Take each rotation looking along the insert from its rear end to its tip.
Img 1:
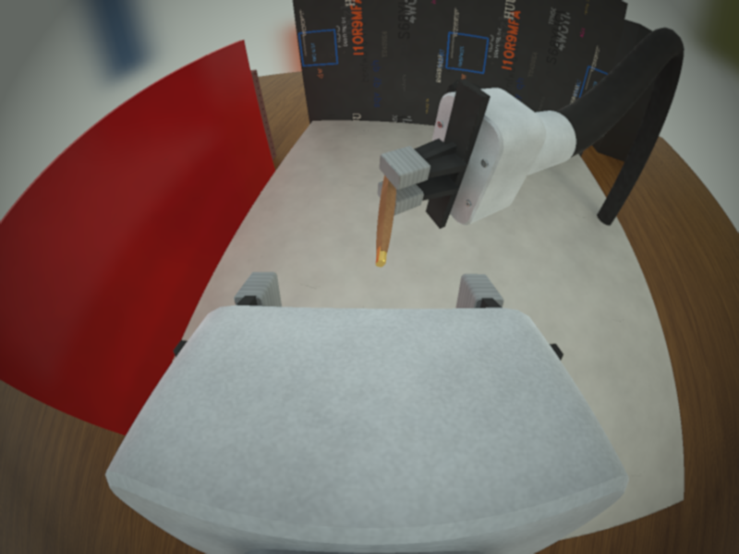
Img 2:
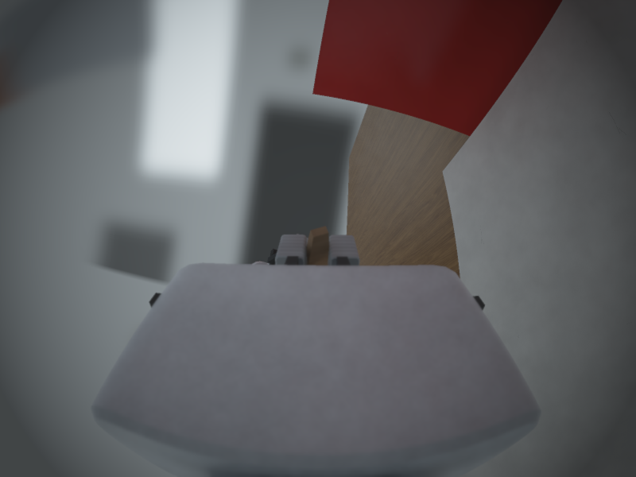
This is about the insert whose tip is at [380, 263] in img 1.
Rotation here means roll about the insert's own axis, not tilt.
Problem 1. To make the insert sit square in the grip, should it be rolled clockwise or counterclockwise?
clockwise
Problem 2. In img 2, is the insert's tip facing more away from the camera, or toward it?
away
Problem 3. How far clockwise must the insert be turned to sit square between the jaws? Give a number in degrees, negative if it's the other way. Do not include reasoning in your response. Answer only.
20
